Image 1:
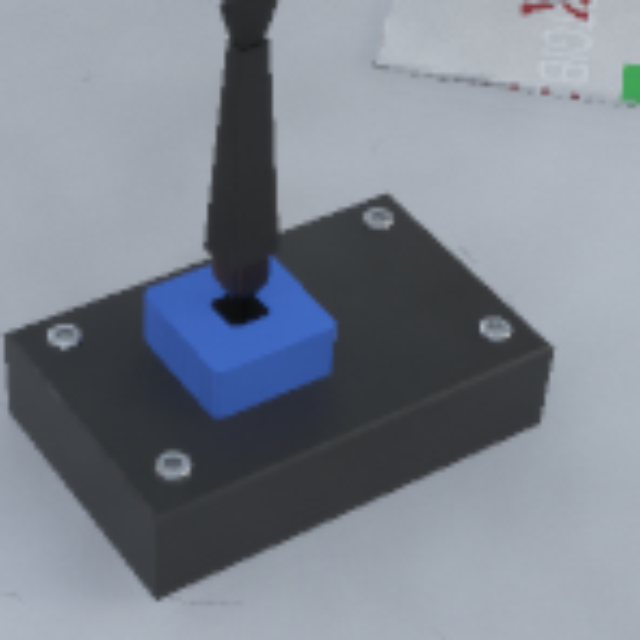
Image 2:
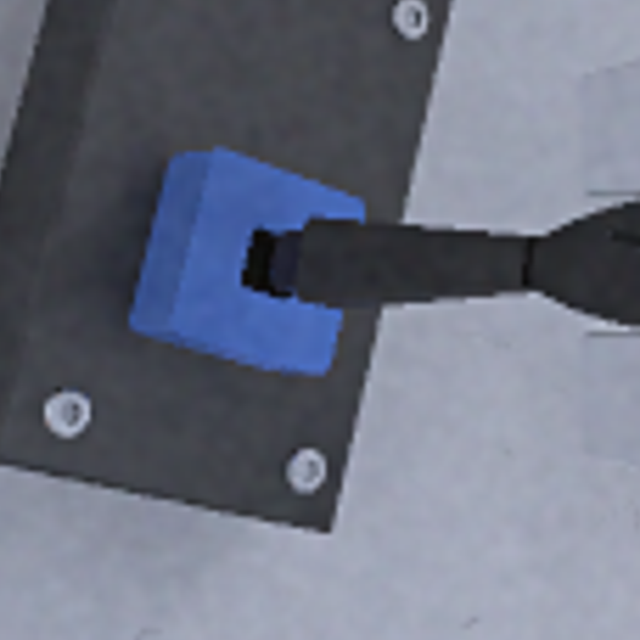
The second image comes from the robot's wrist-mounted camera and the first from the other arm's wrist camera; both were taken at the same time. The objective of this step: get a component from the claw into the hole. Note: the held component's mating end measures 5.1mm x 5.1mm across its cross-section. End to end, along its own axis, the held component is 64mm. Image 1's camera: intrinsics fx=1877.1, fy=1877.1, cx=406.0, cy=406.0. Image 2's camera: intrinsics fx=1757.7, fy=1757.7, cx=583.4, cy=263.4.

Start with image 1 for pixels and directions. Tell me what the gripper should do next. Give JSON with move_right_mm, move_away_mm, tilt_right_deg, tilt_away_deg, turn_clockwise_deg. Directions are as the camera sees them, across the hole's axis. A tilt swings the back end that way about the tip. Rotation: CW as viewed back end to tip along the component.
{"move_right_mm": 0.1, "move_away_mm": -0.1, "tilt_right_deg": 0, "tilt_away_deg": 0, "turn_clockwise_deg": 4}
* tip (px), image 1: x=240, y=290
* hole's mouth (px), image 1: x=240, y=307
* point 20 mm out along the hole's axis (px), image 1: x=245, y=172
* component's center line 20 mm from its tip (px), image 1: x=244, y=153
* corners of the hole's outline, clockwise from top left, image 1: x=207, y=302, x=247, y=286, x=273, y=313, x=232, y=329
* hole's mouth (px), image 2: x=272, y=264
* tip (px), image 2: x=286, y=263
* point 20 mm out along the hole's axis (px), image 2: x=404, y=263
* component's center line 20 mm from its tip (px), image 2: x=421, y=263
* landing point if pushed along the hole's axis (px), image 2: x=271, y=263
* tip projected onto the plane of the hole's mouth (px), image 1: x=239, y=307
